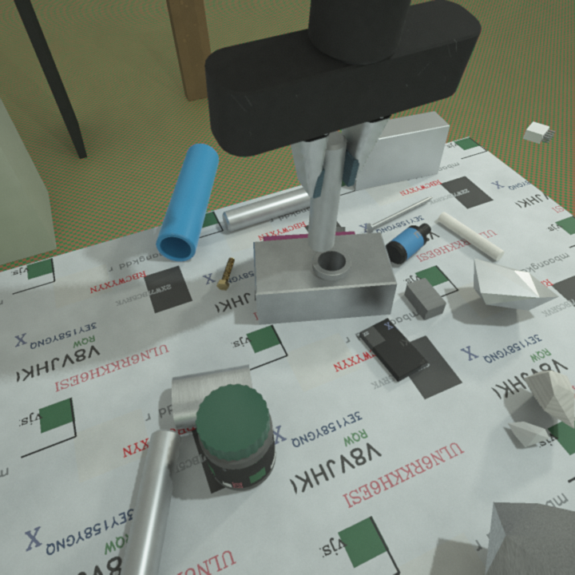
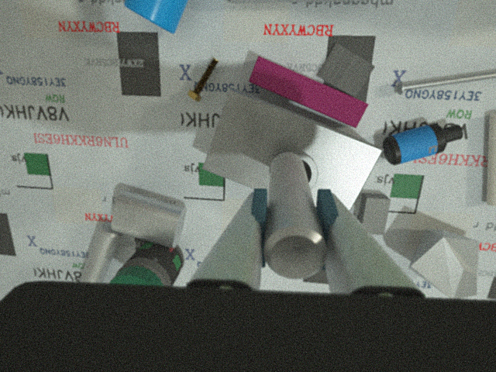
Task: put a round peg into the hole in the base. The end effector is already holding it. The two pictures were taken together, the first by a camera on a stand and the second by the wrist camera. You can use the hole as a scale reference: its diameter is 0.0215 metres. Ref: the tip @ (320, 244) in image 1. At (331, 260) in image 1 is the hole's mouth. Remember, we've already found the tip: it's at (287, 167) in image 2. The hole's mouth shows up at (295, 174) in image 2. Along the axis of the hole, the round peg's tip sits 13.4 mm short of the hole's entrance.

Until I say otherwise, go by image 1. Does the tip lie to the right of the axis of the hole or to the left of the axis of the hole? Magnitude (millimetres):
9 mm left
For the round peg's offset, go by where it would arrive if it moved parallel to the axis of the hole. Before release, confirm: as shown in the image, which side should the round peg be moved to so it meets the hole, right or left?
Right
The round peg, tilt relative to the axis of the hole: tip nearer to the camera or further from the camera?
further
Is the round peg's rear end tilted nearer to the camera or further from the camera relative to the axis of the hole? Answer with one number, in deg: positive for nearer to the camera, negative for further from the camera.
4
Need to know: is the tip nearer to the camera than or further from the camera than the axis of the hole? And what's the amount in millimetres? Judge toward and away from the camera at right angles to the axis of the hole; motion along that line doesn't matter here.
4 mm further
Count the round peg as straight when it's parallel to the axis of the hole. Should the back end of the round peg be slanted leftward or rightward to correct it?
It should be slanted leftward.
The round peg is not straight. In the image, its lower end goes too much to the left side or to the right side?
left
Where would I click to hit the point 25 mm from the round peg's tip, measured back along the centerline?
(322, 219)
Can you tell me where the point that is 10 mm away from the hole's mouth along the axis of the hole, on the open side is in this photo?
(332, 251)
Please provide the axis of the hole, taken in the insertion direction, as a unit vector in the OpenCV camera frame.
[0.03, 0.66, 0.75]
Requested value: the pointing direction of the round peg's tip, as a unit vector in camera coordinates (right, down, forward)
[-0.01, 0.61, 0.79]
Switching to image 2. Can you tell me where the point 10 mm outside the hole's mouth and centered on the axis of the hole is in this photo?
(295, 178)
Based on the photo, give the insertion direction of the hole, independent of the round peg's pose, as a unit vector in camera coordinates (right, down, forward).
[0.10, -0.29, 0.95]
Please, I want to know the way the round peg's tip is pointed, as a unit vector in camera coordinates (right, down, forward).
[0.10, -0.36, 0.93]
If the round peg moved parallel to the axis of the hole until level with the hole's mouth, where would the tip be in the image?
(286, 162)
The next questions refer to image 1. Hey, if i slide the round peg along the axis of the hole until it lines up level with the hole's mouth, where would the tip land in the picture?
(320, 256)
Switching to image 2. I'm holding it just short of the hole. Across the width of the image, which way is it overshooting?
To the left.
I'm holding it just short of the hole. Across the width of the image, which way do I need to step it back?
To the right.
